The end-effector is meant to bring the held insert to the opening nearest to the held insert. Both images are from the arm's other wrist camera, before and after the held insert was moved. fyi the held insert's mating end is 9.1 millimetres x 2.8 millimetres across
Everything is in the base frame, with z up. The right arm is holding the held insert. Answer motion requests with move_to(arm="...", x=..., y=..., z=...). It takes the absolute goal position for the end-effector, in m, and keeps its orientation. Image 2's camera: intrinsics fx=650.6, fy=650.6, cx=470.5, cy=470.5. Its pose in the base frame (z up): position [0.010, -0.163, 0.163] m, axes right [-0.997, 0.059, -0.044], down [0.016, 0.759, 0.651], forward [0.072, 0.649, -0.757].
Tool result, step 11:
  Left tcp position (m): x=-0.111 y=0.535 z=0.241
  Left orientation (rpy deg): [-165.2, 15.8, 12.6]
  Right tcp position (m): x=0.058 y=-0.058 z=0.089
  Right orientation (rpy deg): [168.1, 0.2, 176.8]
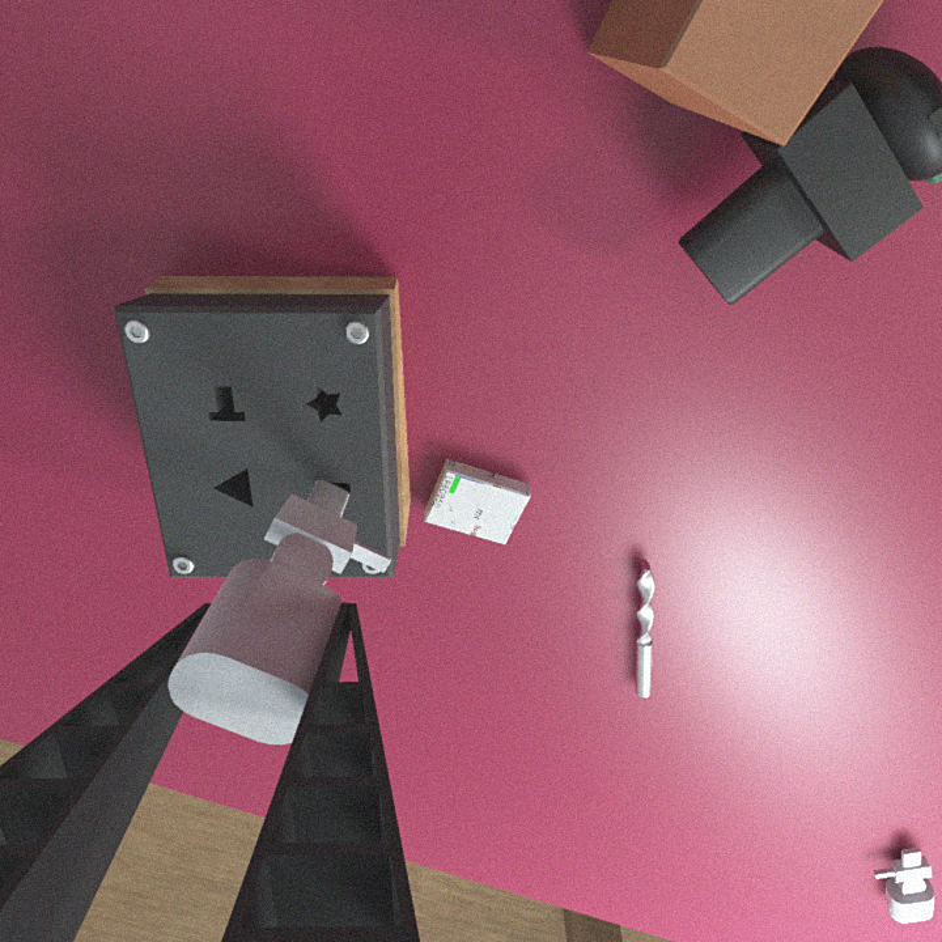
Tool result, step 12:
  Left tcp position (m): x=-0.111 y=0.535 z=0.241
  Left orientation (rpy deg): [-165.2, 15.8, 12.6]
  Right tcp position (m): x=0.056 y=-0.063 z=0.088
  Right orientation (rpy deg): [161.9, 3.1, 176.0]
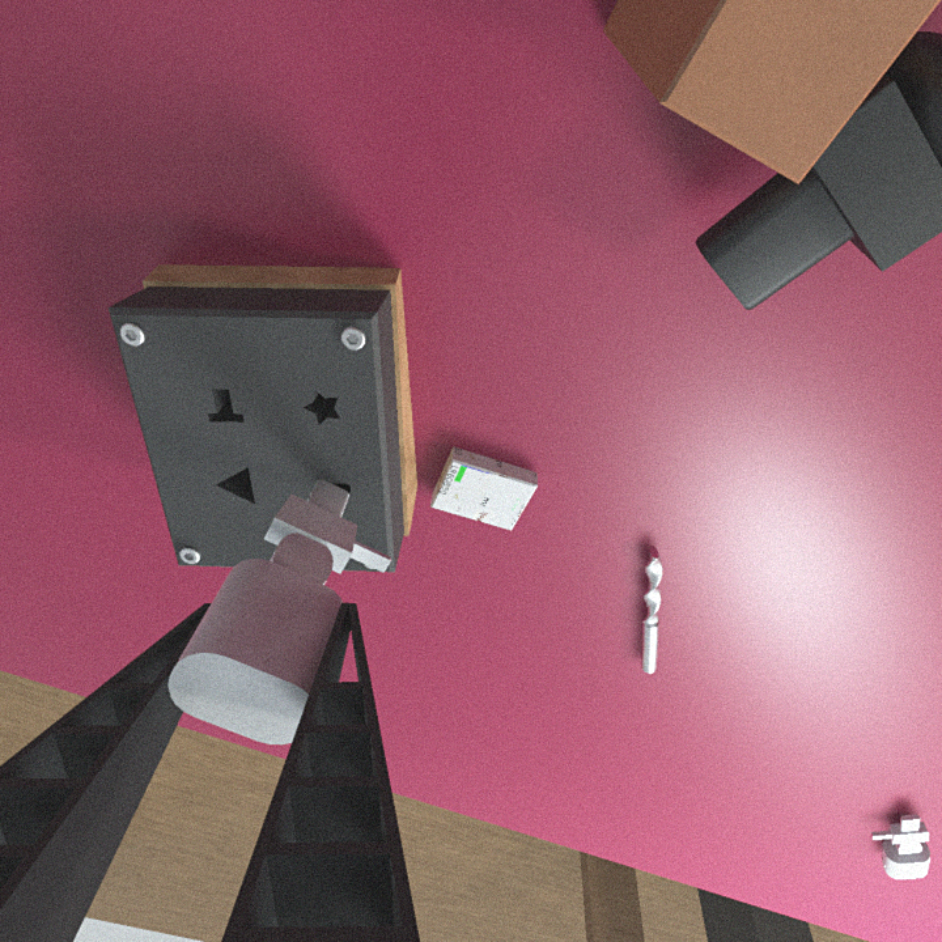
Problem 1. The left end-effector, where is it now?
x=-0.111 y=0.535 z=0.241
